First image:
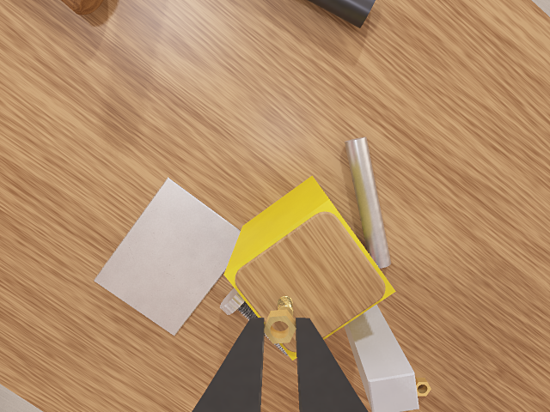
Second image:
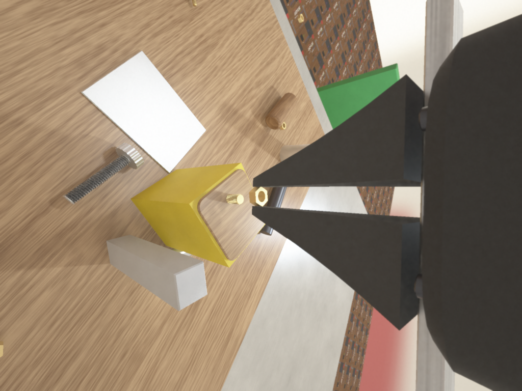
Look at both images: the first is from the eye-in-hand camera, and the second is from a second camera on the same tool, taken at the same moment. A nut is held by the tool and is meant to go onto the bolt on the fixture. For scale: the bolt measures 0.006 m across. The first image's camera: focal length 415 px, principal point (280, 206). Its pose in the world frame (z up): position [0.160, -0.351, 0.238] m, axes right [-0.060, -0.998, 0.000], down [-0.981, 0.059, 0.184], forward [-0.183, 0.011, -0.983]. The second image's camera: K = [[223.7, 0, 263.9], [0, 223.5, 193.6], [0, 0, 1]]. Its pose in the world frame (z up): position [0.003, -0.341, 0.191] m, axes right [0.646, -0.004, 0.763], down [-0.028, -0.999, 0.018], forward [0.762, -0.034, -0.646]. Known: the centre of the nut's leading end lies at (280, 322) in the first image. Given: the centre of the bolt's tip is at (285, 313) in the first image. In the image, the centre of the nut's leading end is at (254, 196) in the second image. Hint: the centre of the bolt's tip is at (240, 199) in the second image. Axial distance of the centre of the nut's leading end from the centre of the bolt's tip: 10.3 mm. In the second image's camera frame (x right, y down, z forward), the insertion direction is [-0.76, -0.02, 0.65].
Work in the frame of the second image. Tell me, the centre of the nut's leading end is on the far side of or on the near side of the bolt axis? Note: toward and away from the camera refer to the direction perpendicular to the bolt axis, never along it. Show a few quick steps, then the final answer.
The second image: leading end at (254, 196), bolt at (240, 199)
The first image: leading end at (280, 322), bolt at (285, 313)
Let g be the gap along the axis, d the offset away from the second image's camera, and s the offset downward in the second image
s ≈ -1.9 mm
In the second image it looks 8.1 mm out along the axis: 0.69 g + 0.72 d + 0.01 s = 8.1
In the first image it looks 3.1 mm out along the axis: 0.42 g - 0.91 d + 0.04 s = 3.1
Solving: g = 10.4 mm, d = 1.3 mm
Answer: Far side
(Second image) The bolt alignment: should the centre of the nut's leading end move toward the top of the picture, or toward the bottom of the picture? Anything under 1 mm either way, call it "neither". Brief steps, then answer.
Leading end at (254, 196), bolt at (240, 199)
Gap along the axis ≈ 10.3 mm
Pushed straight on, it lands at (242, 196)
Its miss has a component of 3.2 px toward the top of the picture
Scale that way ≈ 1.69 px/mm
Offset = 3.2 / 1.69 = 1.9 mm
Answer: Down
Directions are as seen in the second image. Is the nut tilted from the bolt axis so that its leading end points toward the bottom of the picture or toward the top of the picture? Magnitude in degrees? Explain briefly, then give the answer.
Leading end at (254, 196)
10 mm back along its center line: (268, 196)
If it were straight, that would be at (268, 197)
The difference has a component of 0.9 px toward the top of the picture
At about 1.87 px/mm, that's 0.9 / 1.87 = 0.5 mm
Its tail end leans asin(0.5 / 10) = 3° that way, so its leading end points toward the bottom of the picture
Answer: 3° down
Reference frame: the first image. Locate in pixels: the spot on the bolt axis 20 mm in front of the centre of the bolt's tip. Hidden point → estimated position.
(286, 340)
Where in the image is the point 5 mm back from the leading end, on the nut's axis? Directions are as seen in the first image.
(279, 329)
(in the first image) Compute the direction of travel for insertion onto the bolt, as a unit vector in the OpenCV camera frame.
[0.00, -0.18, 0.98]
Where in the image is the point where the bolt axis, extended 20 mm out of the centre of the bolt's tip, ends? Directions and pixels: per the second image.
(266, 200)
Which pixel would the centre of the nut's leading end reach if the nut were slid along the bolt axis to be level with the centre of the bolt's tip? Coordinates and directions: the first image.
(280, 309)
